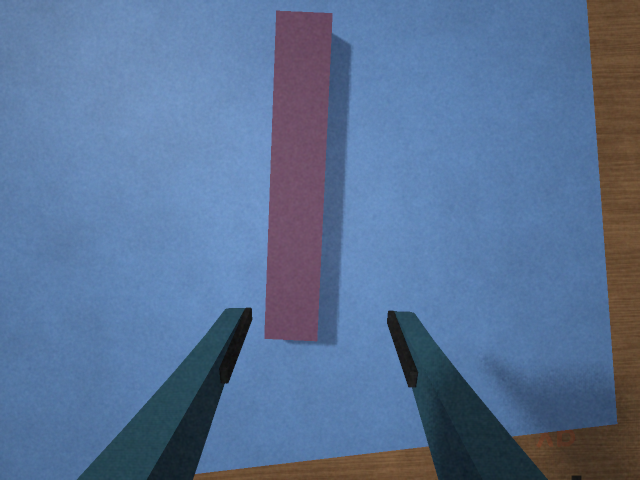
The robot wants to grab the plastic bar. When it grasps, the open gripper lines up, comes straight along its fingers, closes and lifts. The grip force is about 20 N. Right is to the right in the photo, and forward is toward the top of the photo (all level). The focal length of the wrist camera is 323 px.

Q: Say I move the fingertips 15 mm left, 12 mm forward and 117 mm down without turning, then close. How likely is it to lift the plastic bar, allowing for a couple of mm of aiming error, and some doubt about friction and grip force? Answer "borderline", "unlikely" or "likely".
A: borderline

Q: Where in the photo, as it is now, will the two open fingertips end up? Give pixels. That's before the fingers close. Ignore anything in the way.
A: (267, 245) and (330, 247)

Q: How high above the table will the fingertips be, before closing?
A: 17 mm
